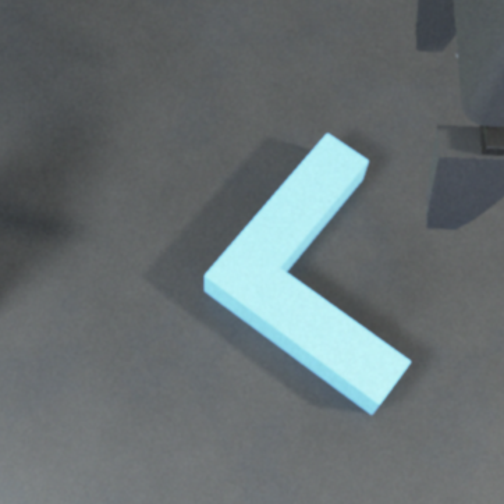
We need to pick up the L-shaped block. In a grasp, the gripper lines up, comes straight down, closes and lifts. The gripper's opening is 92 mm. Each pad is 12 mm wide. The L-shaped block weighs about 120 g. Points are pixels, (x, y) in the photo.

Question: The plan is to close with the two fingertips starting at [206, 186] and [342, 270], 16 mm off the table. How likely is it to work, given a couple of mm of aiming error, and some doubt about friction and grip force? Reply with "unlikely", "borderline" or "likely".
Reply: likely
